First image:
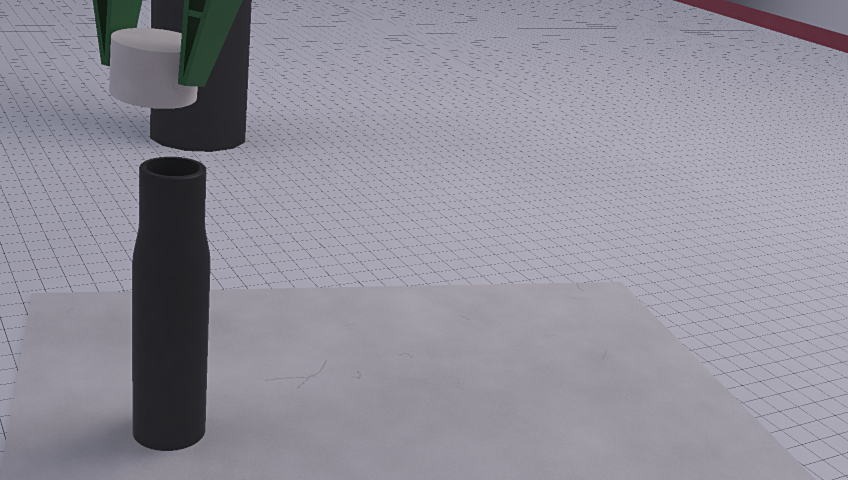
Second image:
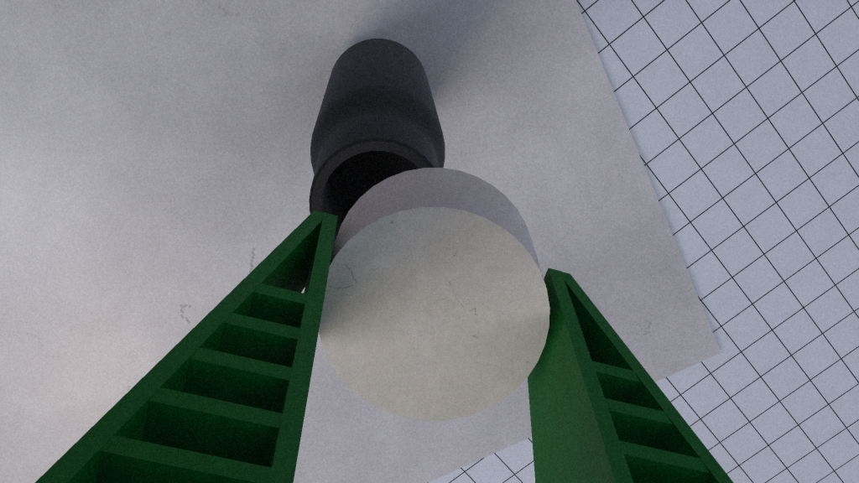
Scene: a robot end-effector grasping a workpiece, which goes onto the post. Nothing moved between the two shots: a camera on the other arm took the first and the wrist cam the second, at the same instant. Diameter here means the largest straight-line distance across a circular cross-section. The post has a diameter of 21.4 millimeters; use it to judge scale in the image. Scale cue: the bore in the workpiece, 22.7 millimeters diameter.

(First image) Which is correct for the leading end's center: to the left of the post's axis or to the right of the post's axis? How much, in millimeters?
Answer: 6 mm left

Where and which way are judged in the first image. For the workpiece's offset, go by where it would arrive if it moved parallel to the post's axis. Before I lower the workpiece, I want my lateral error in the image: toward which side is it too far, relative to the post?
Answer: The left.

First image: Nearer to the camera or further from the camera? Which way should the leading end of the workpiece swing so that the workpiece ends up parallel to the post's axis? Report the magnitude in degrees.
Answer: 2° nearer

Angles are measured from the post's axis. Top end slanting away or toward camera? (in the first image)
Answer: toward

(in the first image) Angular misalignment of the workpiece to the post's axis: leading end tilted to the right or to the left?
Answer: Left

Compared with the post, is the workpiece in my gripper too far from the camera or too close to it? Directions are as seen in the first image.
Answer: It's too far from the camera.

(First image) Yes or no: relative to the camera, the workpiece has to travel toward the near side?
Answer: Yes

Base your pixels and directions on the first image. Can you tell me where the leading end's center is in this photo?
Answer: (153, 95)

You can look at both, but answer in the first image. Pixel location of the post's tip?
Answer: (173, 166)

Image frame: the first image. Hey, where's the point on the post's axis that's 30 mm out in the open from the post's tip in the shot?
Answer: (174, 76)

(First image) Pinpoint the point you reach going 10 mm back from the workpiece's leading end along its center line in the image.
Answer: (155, 64)

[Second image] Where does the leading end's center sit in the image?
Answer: (433, 264)

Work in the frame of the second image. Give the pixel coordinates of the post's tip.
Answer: (377, 205)

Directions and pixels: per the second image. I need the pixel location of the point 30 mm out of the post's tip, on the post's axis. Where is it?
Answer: (376, 276)

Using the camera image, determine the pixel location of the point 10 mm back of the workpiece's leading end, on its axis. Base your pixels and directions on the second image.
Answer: (433, 292)

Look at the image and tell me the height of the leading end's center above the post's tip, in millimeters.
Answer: 23

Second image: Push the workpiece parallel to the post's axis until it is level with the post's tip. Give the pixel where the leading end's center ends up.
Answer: (426, 213)

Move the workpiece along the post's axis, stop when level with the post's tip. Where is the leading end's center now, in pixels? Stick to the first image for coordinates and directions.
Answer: (152, 161)

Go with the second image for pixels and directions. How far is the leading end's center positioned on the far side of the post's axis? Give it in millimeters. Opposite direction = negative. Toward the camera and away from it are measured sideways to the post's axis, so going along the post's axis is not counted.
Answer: 2

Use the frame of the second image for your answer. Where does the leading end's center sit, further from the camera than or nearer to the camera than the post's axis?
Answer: Further

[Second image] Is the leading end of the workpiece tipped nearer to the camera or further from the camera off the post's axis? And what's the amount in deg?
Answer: 1° further

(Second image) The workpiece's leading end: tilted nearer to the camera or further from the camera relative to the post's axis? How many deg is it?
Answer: 1° further
